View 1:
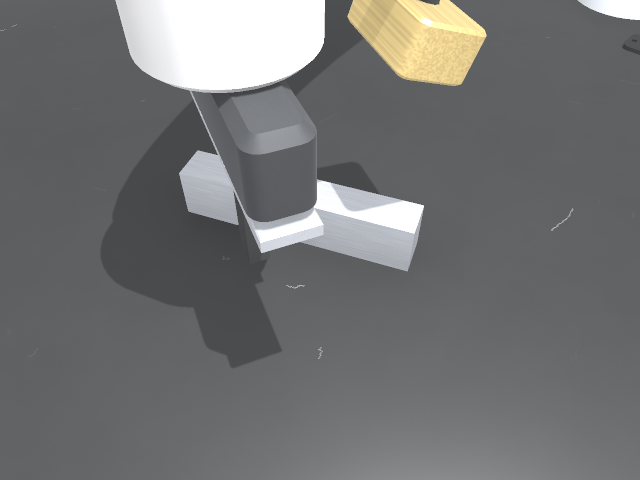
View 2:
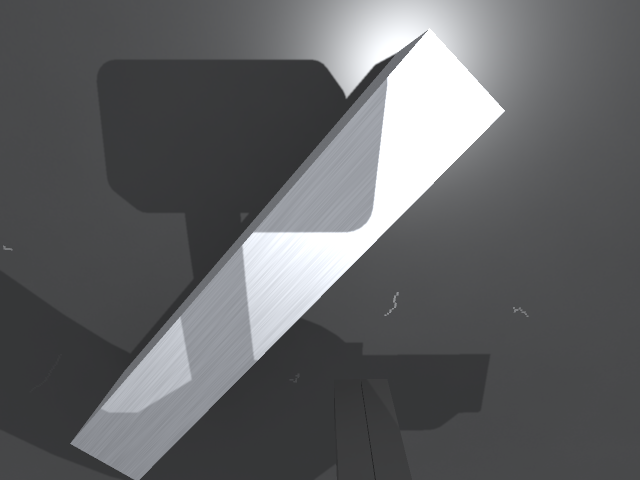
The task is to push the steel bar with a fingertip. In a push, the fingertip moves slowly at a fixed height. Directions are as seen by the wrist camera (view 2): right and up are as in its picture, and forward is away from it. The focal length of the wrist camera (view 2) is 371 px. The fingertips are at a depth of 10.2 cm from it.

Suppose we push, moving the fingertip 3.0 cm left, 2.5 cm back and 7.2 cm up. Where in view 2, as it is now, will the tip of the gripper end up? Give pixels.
(227, 93)

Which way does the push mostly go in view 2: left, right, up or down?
up

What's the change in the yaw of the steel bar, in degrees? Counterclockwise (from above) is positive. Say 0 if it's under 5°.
36

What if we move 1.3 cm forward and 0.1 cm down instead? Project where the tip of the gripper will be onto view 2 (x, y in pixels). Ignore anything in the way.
(355, 379)

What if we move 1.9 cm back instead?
(369, 428)

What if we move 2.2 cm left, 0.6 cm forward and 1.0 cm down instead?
(282, 416)

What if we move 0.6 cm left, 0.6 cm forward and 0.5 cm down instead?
(336, 401)
